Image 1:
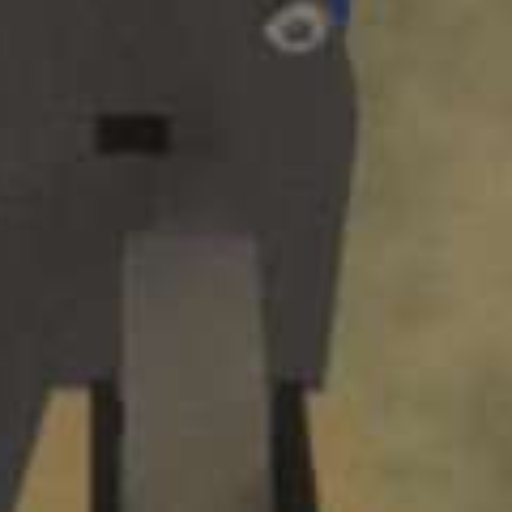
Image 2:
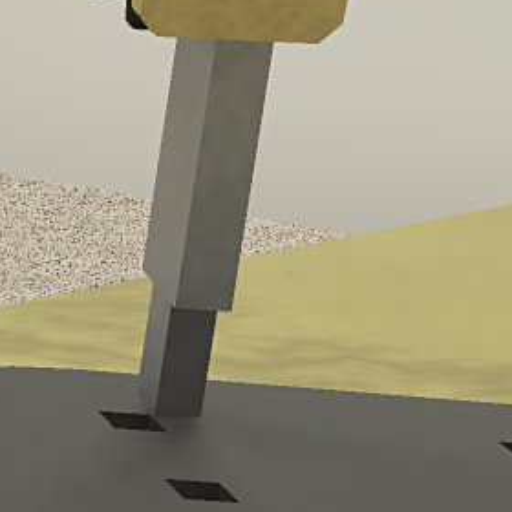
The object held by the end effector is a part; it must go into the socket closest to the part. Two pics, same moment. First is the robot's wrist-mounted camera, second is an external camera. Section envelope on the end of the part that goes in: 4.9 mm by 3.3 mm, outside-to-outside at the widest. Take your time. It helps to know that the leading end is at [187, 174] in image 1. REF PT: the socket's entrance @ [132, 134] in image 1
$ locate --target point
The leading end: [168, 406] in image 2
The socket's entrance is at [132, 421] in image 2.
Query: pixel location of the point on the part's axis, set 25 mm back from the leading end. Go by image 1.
[195, 441]
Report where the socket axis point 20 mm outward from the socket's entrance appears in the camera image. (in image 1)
[162, 342]
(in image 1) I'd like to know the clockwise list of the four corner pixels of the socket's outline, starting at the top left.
[96, 115], [170, 114], [167, 153], [94, 154]
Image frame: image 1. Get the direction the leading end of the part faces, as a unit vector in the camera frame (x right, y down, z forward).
[0.03, -0.52, 0.85]
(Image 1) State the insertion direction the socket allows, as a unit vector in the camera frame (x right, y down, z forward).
[-0.06, -0.53, 0.85]
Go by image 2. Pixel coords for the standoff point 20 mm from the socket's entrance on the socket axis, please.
[170, 132]
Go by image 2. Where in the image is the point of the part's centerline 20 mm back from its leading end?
[211, 127]
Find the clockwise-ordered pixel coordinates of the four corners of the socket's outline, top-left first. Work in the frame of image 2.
[97, 410], [149, 414], [167, 432], [114, 428]
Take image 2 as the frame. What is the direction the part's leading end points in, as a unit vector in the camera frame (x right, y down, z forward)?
[-0.18, 0.95, 0.27]
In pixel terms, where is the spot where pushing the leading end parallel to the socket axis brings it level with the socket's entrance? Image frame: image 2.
[167, 411]
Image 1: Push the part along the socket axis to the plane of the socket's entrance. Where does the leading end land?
[186, 170]
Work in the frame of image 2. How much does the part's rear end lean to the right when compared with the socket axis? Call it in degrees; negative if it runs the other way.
1
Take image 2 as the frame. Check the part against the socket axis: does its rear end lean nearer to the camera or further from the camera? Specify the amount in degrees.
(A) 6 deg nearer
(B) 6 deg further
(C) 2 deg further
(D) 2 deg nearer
A
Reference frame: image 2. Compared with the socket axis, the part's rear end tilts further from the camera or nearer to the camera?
Nearer
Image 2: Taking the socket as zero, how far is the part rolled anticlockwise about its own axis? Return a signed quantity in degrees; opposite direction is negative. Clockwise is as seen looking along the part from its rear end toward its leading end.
2
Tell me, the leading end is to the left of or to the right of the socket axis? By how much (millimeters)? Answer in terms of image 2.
Right, 2 mm
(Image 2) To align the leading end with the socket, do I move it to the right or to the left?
Left
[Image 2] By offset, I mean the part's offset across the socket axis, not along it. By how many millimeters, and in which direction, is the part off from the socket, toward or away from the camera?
5 mm away from the camera
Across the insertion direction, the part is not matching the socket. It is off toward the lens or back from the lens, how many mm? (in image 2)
Back from the lens, 5 mm.
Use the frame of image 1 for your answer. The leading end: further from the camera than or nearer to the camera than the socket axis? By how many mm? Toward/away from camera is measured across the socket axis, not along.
Further, 4 mm
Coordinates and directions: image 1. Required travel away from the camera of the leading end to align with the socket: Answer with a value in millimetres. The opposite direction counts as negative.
-4
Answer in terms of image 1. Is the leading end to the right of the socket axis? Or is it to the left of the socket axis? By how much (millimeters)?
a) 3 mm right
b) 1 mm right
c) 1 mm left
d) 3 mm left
a
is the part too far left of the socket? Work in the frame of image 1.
no
